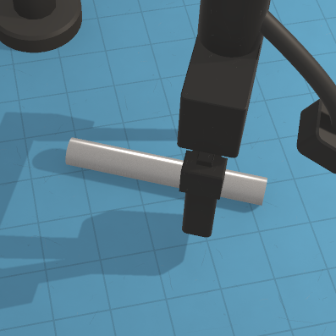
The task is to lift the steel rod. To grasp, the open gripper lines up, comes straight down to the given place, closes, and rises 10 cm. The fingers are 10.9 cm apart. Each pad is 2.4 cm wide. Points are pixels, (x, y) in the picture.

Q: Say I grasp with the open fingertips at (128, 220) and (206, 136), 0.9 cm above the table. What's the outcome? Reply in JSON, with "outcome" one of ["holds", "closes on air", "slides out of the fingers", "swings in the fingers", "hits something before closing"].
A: {"outcome": "slides out of the fingers"}
